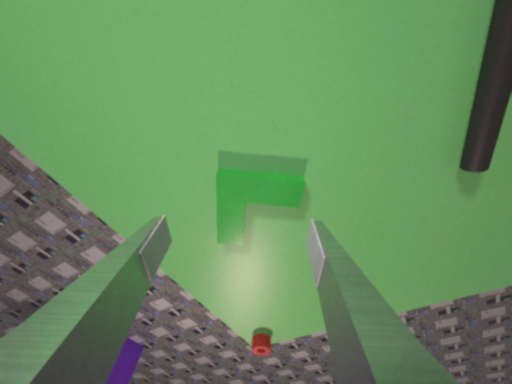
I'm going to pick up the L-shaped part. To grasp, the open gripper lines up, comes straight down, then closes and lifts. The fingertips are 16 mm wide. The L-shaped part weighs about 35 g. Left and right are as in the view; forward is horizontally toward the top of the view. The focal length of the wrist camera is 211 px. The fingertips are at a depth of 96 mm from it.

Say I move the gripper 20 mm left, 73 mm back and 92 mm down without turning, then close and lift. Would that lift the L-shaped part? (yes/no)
yes

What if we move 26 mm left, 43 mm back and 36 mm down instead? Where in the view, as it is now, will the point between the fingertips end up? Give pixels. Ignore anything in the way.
[209, 241]

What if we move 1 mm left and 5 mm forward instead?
[236, 222]

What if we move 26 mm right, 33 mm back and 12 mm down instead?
[287, 260]

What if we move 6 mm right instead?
[251, 230]

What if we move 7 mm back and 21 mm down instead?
[242, 215]

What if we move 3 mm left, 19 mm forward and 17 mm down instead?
[234, 176]

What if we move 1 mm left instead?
[236, 230]
